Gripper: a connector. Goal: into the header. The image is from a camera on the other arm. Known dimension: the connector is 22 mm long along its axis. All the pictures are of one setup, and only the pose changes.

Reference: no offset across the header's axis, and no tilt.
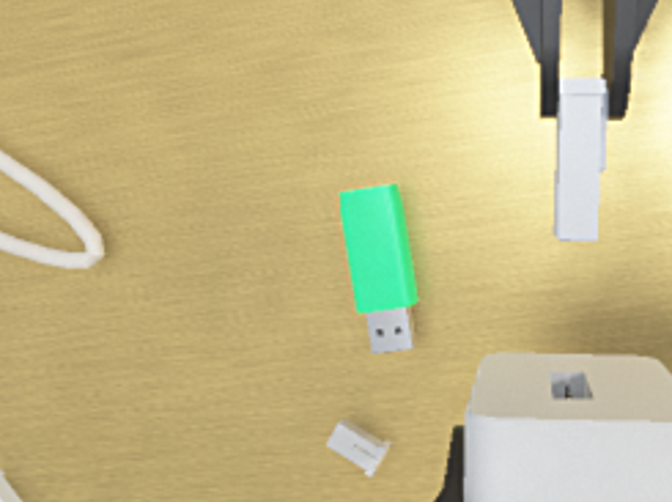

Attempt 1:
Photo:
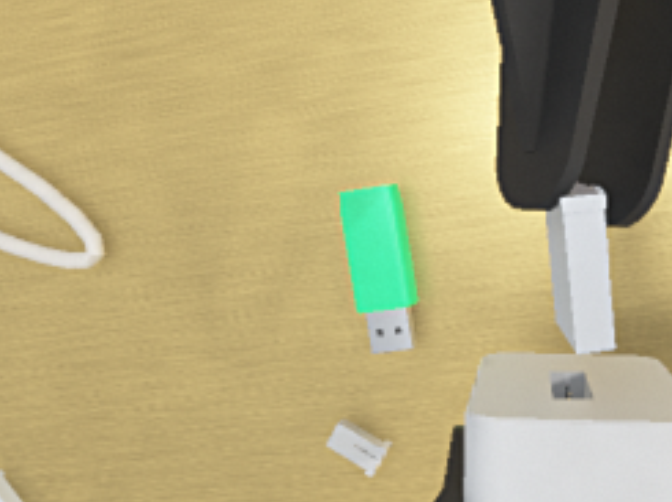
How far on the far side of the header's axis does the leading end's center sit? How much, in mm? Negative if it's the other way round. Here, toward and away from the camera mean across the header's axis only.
+1
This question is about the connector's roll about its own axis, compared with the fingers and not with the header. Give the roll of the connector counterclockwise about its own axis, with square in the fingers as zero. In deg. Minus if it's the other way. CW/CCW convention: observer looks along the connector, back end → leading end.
-27
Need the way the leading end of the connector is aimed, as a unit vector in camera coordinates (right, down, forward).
[0.10, 0.98, 0.16]
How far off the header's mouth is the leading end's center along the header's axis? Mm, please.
7 mm

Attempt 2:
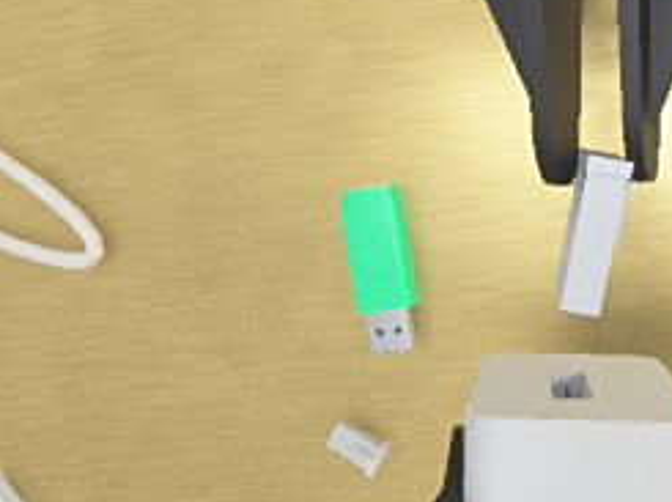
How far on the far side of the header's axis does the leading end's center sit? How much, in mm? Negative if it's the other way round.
+2
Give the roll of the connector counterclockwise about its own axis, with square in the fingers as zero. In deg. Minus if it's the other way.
+18
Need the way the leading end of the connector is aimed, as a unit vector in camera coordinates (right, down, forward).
[-0.18, 0.97, 0.17]
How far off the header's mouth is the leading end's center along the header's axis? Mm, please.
13 mm

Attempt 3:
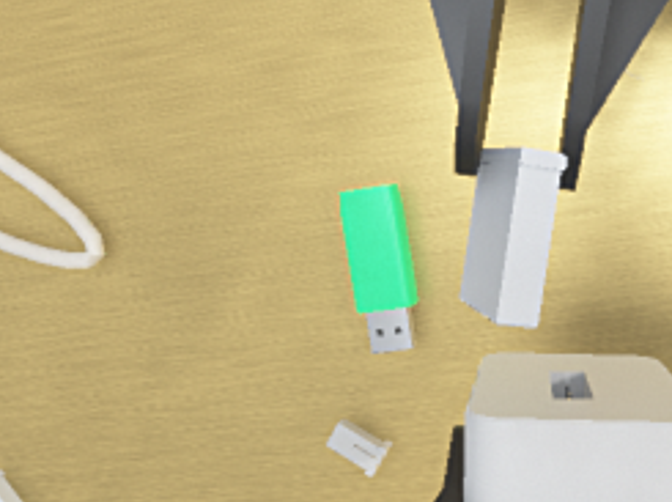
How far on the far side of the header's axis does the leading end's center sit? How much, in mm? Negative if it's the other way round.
-11
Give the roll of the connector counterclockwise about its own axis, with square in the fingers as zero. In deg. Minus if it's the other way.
+20
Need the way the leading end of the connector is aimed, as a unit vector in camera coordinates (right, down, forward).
[-0.15, 0.99, 0.06]
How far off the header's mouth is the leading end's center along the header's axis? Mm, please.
12 mm

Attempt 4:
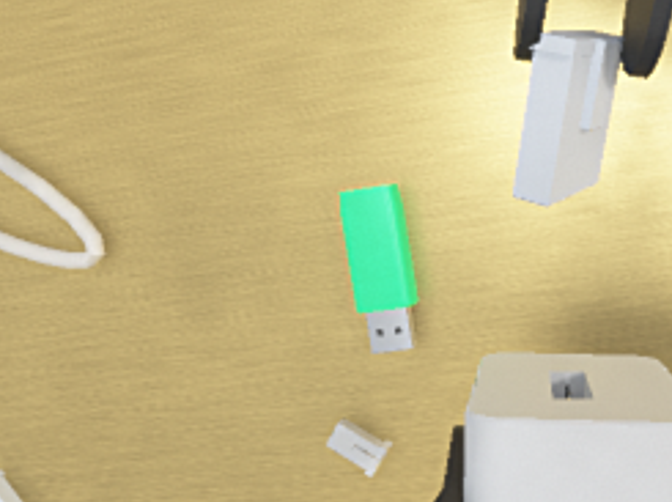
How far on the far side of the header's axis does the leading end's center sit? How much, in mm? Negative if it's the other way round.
-3
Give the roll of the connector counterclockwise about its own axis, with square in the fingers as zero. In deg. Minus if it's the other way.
-30
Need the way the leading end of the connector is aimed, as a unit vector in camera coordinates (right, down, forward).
[-0.15, 0.93, 0.34]
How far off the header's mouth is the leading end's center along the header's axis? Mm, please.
29 mm

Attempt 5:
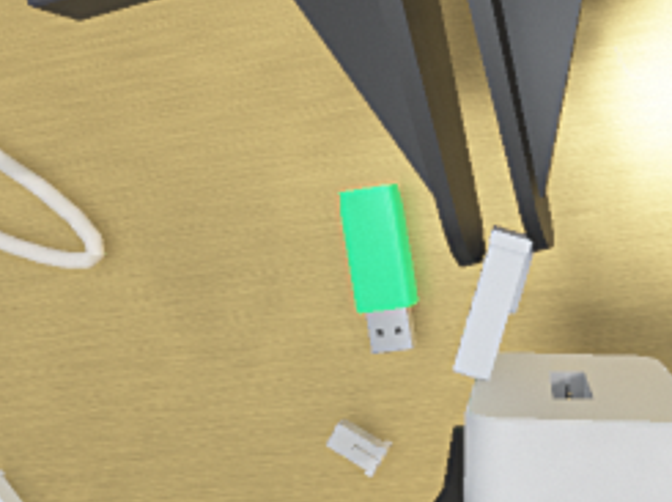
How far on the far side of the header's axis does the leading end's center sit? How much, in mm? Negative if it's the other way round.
+9
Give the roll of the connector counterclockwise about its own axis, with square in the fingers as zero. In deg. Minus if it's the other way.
+11
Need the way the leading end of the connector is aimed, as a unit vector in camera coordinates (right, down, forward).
[-0.28, 0.96, 0.05]
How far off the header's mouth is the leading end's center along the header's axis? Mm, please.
1 mm
